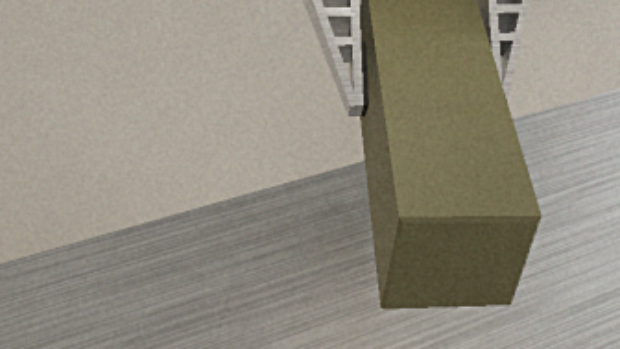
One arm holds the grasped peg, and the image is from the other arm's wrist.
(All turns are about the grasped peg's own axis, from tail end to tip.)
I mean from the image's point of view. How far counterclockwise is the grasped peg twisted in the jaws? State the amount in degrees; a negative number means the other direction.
-5
